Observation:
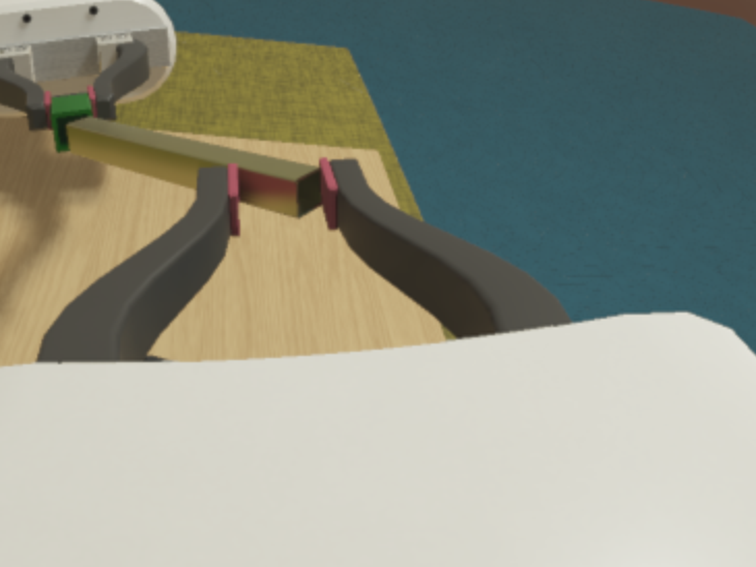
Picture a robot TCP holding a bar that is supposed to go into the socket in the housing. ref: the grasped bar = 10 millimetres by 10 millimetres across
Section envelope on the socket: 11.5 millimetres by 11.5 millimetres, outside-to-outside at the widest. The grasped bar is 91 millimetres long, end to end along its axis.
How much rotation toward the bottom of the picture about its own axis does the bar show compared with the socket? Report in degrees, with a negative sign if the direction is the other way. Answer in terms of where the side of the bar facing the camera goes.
0.0
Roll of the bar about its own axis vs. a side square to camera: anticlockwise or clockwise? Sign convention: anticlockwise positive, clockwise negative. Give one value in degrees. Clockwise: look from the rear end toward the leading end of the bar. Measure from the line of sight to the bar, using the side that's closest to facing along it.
27.7
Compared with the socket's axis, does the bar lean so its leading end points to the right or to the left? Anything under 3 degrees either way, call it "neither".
Left
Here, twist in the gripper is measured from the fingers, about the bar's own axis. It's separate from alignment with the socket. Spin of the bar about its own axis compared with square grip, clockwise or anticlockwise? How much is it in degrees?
2.0 degrees anticlockwise
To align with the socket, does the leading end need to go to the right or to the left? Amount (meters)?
0.0023 m left
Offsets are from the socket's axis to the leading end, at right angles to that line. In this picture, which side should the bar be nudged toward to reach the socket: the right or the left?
It should be nudged toward the left.
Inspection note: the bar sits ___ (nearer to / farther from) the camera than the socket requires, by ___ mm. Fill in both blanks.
Nearer to, 6.0 mm
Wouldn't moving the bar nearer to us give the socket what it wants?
No
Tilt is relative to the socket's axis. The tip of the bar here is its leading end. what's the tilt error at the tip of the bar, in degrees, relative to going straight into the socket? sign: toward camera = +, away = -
-2.8°
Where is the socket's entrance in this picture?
(73, 130)
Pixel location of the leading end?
(81, 135)
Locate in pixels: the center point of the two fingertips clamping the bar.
(278, 180)
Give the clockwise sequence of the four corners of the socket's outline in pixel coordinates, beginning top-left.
(55, 117), (87, 113), (91, 143), (59, 148)
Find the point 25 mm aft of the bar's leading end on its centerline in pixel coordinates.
(129, 147)
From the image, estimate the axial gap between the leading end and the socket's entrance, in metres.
0.0238
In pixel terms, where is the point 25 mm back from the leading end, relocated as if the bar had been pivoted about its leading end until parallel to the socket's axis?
(85, 162)
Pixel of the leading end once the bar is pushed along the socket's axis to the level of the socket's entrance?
(77, 114)
